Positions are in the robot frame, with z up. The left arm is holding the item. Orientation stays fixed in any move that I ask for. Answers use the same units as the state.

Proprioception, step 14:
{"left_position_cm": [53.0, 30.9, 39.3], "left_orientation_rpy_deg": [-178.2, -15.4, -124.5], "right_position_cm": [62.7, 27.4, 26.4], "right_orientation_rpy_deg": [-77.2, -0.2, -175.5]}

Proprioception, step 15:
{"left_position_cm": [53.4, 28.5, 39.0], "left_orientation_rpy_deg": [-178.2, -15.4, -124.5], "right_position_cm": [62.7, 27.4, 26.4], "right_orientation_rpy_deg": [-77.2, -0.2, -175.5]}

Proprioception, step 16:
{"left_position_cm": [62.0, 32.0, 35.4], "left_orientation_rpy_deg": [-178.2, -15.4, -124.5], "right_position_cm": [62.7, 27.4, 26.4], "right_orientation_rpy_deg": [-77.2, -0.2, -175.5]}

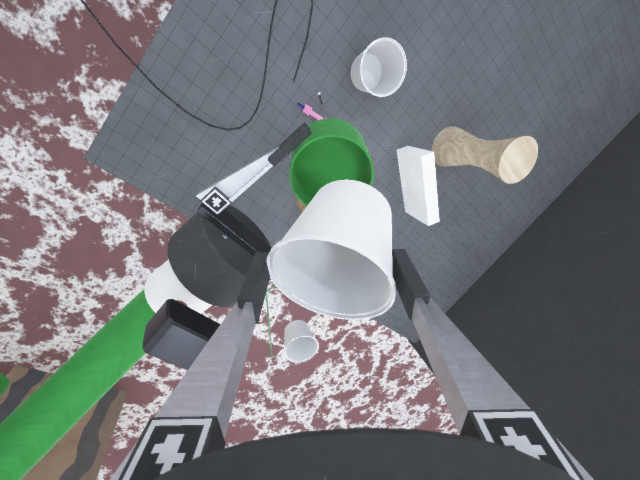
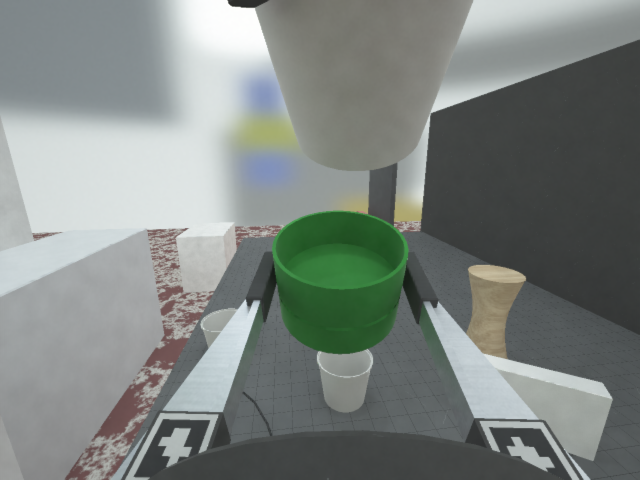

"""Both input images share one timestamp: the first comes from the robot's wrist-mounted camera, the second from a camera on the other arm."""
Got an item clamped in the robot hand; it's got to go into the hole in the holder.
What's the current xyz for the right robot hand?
[62.7, 27.4, 26.4]
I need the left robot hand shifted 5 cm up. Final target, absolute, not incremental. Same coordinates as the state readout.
[62.0, 32.0, 40.4]
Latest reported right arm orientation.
[-77.2, -0.2, -175.5]
